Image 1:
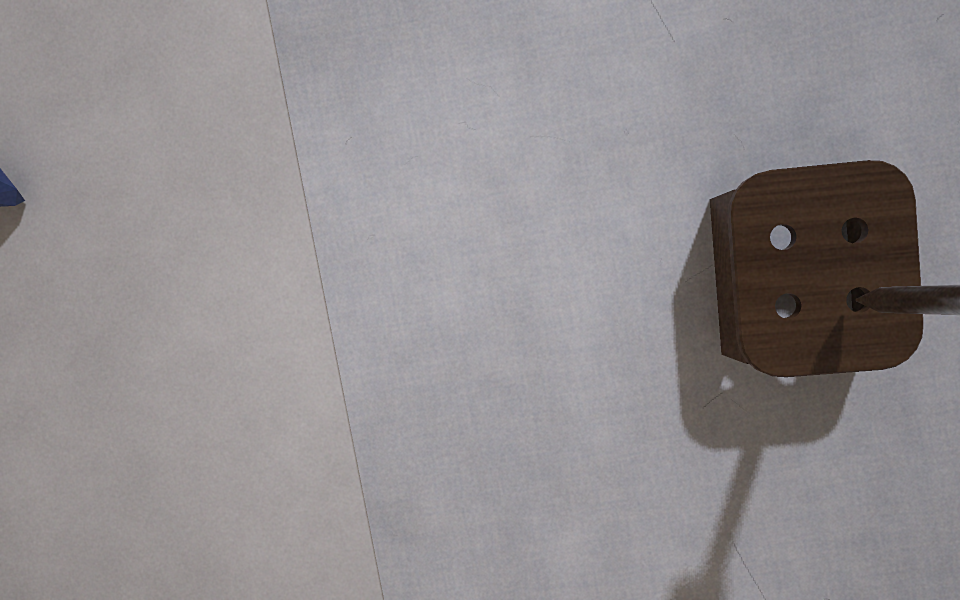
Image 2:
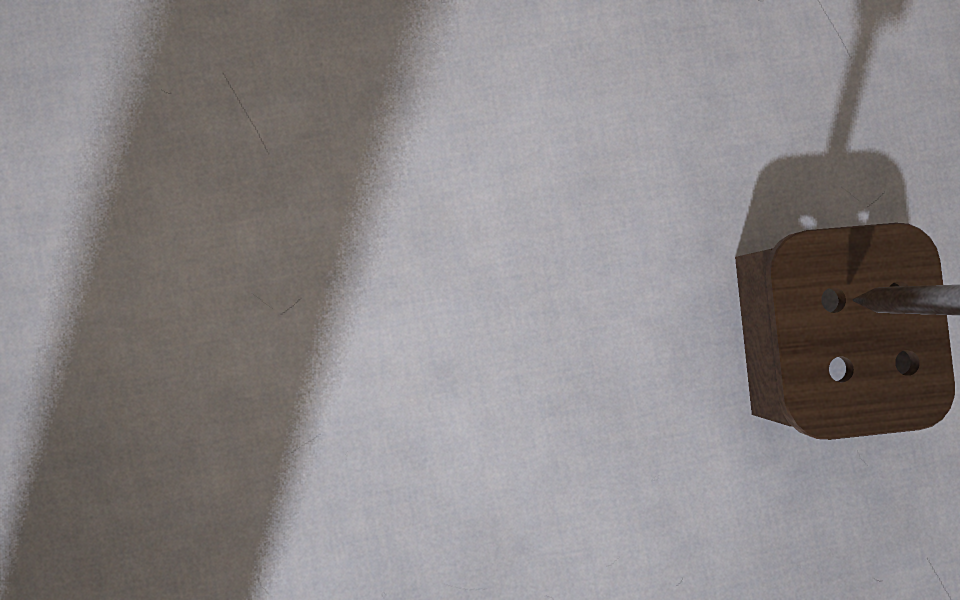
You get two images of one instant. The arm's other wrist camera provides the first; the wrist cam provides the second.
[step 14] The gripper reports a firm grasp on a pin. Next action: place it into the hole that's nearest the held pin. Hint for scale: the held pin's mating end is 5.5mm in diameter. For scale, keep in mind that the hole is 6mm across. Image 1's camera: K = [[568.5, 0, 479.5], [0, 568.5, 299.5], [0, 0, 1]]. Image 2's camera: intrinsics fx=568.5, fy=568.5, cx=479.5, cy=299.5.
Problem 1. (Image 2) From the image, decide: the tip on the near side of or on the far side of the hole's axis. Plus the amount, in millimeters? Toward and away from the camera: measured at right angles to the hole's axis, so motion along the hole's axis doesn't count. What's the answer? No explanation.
2 mm to the far side
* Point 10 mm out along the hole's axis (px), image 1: [887, 301]
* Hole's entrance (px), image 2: [833, 300]
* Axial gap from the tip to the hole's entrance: 3 mm
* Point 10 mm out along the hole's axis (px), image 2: [865, 298]
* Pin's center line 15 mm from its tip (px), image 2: [903, 300]
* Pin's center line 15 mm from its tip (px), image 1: [906, 299]
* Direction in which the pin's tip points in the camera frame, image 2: [0.00, 0.00, 1.00]
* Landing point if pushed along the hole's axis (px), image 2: [843, 300]
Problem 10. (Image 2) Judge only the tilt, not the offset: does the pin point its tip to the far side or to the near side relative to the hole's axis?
Far side
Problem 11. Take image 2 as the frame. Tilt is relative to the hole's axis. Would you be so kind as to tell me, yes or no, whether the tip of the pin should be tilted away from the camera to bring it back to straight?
No
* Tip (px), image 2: [854, 300]
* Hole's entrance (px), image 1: [859, 299]
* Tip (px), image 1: [857, 299]
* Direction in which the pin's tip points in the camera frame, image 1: [0.00, 0.00, 1.00]
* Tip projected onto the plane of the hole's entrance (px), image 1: [848, 299]
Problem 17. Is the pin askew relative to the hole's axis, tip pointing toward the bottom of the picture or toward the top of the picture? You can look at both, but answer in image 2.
Up
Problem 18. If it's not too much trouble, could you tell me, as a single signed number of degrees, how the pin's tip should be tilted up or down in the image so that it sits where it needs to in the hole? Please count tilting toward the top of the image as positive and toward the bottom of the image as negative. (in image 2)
-2°
